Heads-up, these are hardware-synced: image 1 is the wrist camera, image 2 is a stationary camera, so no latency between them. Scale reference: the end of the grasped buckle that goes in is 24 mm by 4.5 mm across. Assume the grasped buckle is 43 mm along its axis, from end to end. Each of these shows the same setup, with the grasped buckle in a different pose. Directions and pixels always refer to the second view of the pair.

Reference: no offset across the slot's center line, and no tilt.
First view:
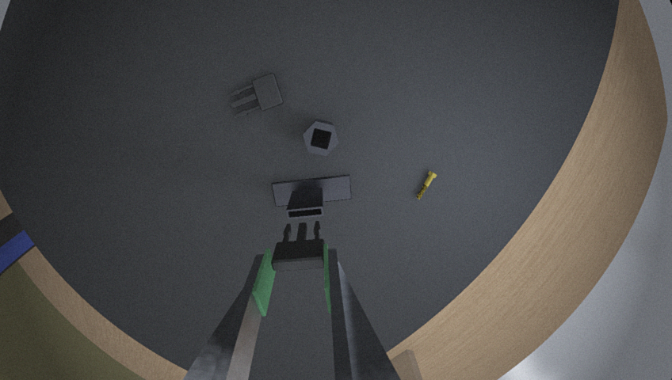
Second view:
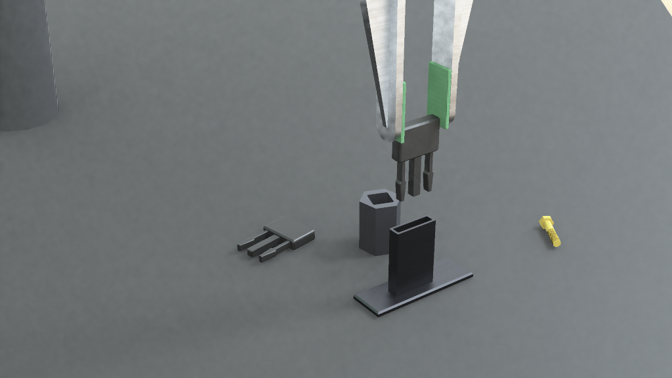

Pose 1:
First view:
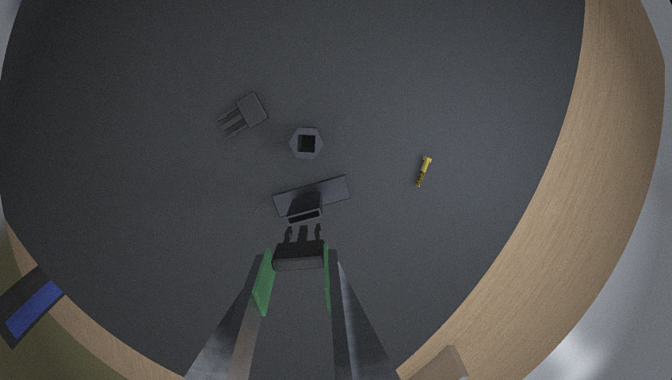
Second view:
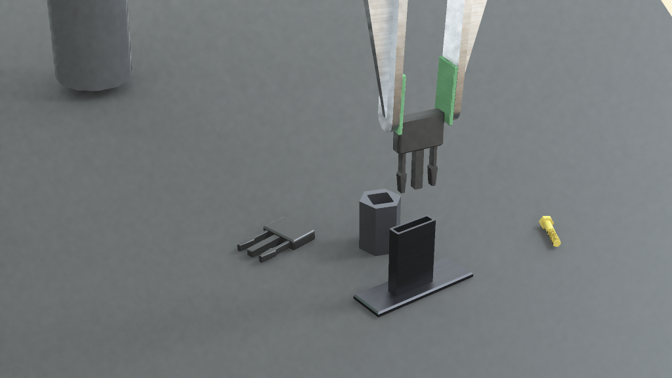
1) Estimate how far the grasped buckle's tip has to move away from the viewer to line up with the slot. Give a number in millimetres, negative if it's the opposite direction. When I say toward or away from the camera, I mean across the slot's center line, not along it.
-2
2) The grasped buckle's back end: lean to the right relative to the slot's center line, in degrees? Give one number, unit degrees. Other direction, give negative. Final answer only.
0.0
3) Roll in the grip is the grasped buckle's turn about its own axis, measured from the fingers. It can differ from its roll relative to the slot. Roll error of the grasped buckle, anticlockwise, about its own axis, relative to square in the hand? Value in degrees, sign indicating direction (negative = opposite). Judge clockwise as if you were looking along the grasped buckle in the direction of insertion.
0.7
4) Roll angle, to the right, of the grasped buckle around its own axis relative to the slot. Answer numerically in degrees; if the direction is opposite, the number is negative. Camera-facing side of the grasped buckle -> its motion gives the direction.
-9.7
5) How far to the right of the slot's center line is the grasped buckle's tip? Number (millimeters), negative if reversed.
1

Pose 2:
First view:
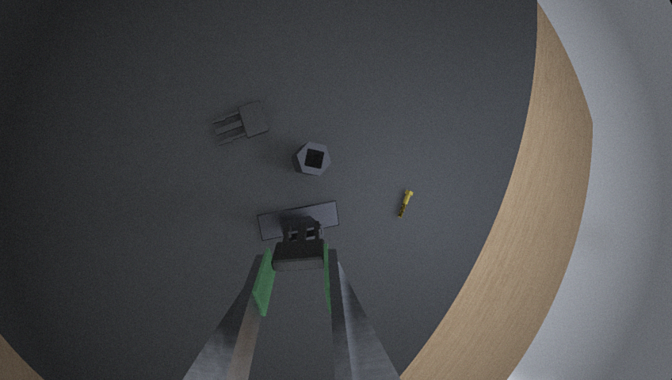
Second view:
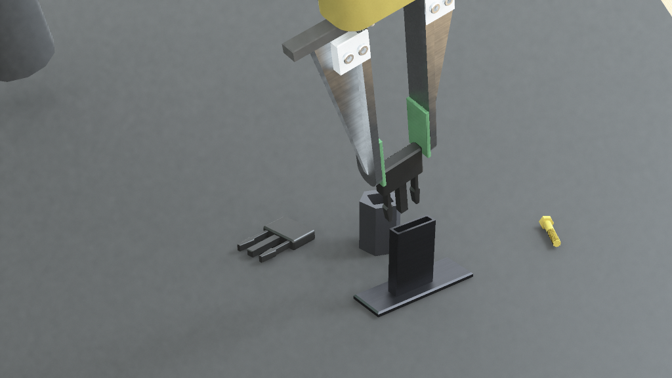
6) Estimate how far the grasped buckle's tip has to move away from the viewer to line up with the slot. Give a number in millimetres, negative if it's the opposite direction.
-6
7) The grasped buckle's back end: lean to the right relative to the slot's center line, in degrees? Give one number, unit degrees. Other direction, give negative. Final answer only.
-3.9
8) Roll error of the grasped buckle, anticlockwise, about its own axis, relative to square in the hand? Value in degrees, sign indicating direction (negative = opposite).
0.0
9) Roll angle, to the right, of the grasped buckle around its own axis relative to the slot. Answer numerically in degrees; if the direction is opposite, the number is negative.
0.0
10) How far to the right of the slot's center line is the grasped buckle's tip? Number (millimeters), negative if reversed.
-6

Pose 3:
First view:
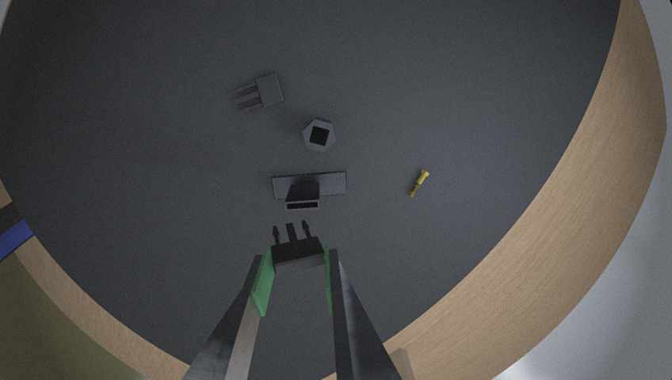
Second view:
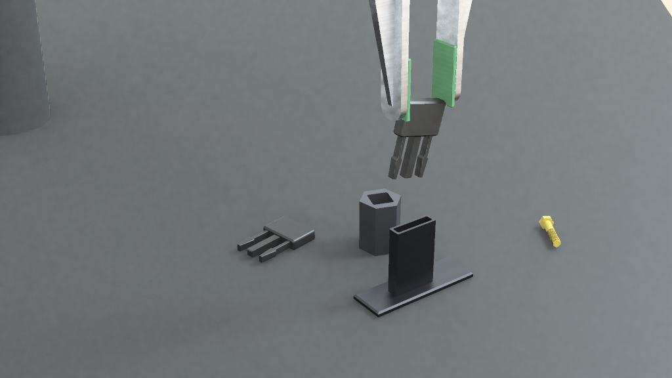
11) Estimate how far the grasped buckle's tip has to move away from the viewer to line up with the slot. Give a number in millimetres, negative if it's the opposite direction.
4
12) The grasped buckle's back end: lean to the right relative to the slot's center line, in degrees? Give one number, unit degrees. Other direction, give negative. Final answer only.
11.2
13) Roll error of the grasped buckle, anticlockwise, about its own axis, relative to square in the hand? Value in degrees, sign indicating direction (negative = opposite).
-0.1
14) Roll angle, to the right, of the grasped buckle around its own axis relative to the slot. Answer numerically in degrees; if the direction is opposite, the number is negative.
1.7
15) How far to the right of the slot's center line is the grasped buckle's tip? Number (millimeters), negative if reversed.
-5
